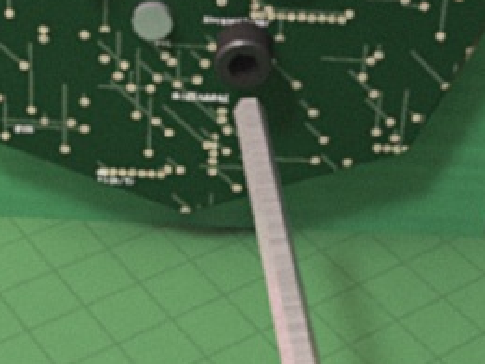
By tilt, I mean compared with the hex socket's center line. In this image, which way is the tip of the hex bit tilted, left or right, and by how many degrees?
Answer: Left, 7 degrees

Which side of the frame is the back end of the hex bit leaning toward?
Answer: Right

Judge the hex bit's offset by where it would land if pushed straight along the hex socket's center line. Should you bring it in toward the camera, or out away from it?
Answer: Out away from it

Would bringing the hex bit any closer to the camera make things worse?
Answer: Yes

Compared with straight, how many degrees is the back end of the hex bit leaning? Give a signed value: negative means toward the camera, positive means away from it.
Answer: -3°

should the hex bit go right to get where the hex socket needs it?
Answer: no

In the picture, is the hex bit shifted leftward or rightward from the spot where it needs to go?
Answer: It's shifted rightward.
